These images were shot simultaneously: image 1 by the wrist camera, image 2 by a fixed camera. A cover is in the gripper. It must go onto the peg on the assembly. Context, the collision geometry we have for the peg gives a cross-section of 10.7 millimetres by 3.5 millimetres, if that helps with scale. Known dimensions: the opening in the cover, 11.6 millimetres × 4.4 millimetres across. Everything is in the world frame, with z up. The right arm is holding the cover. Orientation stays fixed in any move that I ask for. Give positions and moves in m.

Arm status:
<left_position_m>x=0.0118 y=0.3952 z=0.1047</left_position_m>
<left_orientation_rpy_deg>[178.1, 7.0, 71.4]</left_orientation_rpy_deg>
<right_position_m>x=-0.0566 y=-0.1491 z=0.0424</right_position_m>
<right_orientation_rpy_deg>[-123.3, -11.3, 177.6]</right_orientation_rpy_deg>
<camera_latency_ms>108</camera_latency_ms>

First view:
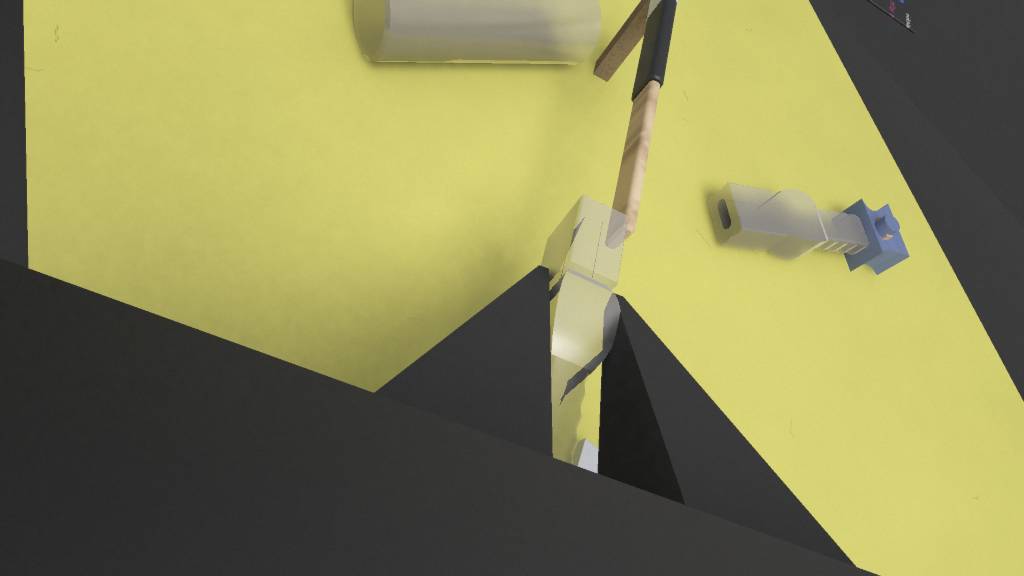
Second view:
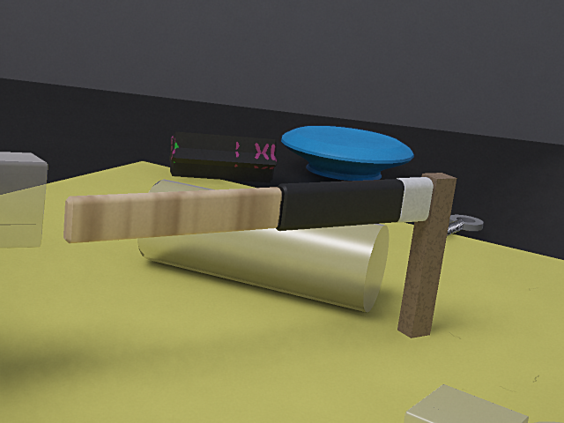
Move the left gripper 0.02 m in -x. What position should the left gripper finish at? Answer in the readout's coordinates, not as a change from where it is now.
x=-0.0082 y=0.3952 z=0.1047
